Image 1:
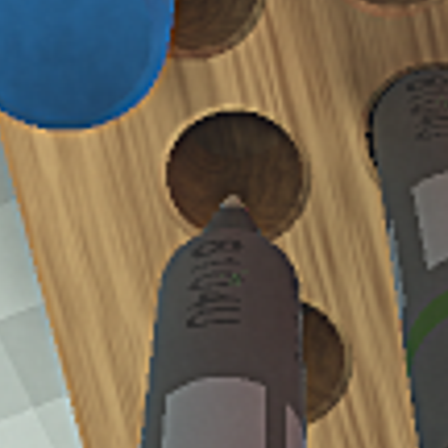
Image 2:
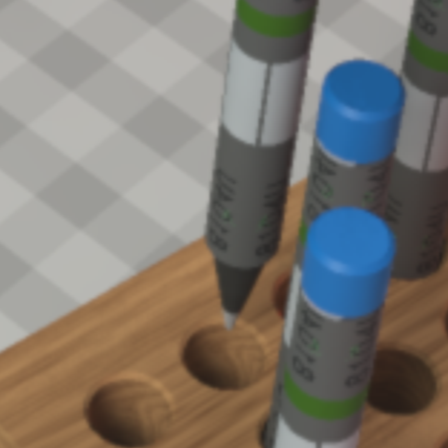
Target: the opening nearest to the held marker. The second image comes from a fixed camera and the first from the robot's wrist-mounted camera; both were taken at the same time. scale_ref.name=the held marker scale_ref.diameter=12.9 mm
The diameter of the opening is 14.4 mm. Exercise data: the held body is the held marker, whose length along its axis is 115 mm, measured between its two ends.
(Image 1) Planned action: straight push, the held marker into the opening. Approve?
Yes. It's lined up and straight, so guide it straight in.
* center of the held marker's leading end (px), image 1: (233, 201)
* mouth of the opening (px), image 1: (234, 178)
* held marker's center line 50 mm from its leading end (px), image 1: (224, 425)
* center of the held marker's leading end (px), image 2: (229, 326)
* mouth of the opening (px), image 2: (224, 353)
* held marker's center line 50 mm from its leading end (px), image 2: (257, 135)
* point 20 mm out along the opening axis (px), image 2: (235, 280)
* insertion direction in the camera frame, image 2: [-0.04, 0.76, 0.65]
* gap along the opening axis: 7.3 mm
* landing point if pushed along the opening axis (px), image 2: (225, 352)
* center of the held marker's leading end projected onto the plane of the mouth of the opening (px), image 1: (234, 176)
